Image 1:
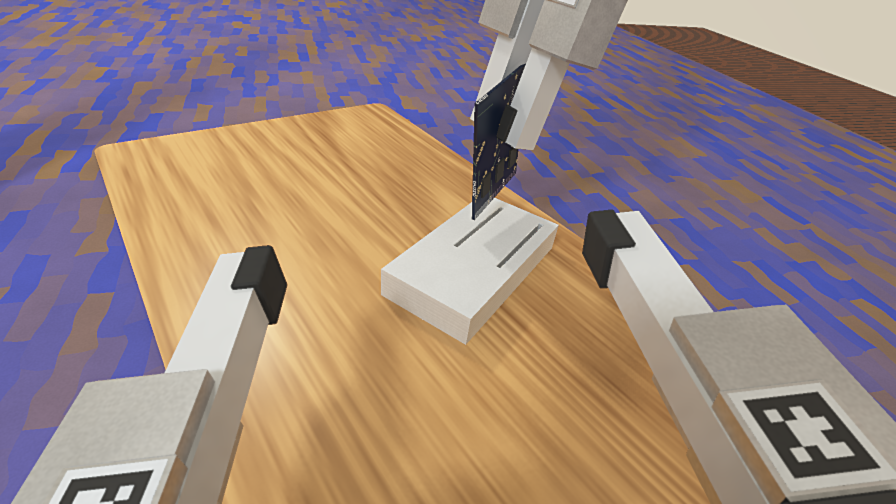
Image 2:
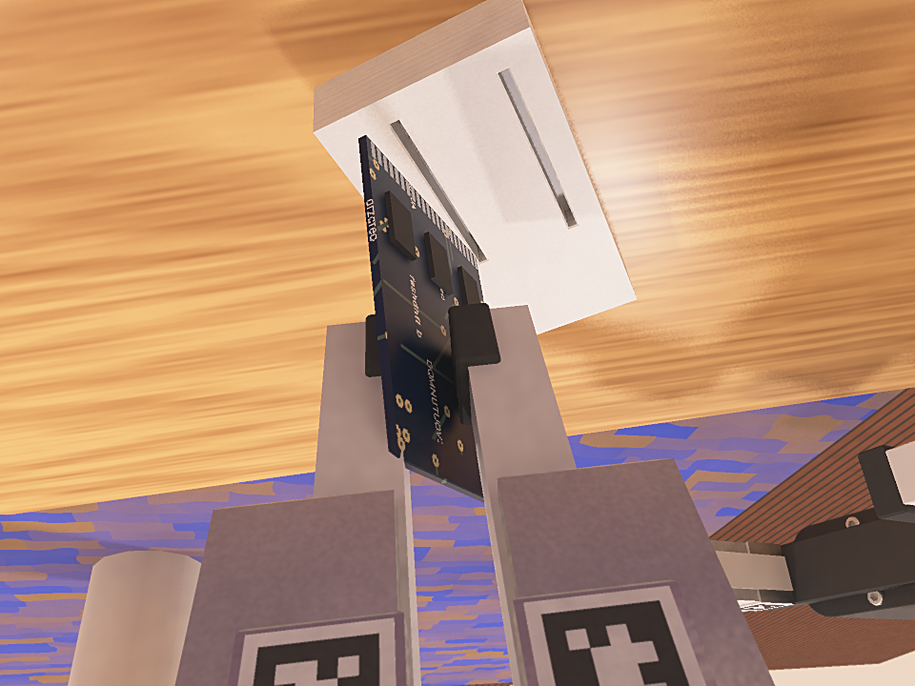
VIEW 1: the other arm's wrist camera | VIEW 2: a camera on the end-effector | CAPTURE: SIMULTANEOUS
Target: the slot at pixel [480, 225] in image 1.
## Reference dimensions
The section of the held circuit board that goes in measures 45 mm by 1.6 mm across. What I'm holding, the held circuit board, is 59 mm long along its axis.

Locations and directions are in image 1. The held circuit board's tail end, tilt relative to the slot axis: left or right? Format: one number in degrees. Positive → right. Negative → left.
-5.6

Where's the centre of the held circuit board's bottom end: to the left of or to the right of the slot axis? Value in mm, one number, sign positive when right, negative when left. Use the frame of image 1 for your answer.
+4.6

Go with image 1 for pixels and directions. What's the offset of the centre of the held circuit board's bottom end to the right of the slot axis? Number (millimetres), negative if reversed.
+4.6

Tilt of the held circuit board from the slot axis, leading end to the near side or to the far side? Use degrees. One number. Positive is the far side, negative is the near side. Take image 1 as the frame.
+7.2

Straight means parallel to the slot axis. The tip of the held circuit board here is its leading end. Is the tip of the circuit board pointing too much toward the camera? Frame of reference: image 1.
No

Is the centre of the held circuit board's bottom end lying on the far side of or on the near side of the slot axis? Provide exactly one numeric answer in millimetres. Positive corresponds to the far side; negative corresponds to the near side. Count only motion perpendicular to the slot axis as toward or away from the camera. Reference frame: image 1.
+10.3

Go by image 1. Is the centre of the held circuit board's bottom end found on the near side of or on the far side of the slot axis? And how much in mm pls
Far side, 10.3 mm

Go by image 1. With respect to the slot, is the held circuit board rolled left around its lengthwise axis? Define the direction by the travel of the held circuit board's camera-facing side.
No

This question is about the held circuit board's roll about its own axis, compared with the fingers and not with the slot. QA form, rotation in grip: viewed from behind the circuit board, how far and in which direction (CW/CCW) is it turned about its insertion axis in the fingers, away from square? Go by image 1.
25.5° CCW
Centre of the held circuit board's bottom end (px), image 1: (495, 195)
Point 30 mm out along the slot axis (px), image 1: (489, 172)
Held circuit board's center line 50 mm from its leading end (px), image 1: (501, 101)
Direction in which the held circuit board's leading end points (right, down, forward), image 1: [0.02, 0.72, 0.70]
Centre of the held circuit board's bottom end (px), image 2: (424, 204)
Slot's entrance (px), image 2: (444, 200)
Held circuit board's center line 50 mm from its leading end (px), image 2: (459, 441)
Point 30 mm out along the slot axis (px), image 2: (458, 303)
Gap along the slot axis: 12.5 mm
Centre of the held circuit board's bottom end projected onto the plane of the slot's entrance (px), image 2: (419, 164)
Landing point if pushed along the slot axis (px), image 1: (491, 216)
